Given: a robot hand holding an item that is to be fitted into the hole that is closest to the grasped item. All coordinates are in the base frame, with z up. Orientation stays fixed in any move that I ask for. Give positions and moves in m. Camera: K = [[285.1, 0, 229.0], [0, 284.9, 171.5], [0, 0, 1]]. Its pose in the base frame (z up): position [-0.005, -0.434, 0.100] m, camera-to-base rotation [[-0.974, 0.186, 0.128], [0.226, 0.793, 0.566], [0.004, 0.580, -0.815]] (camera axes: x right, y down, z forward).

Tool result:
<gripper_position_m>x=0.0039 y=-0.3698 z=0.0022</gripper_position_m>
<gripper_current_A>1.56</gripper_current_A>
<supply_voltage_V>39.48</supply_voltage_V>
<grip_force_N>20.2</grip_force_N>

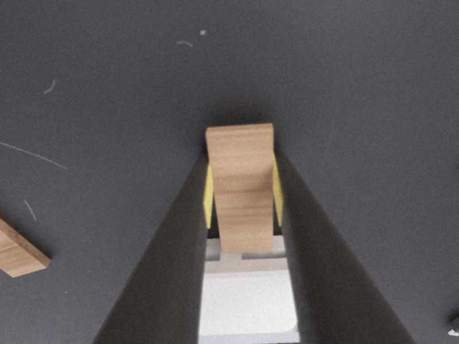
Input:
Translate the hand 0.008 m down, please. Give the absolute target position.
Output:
x=0.0039 y=-0.3698 z=-0.0058
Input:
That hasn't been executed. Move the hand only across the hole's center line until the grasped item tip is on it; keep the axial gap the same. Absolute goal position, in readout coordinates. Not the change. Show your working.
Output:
Now at x=0.0039 y=-0.3698 z=0.0022
Move by x=-0.0092 y=0.0015 z=0.0015
x: 0.0039 - 0.0092 = -0.0053
y: -0.3698 + 0.0015 = -0.3683
z: 0.0022 + 0.0015 = 0.0037
So: x=-0.0053 y=-0.3683 z=0.0037
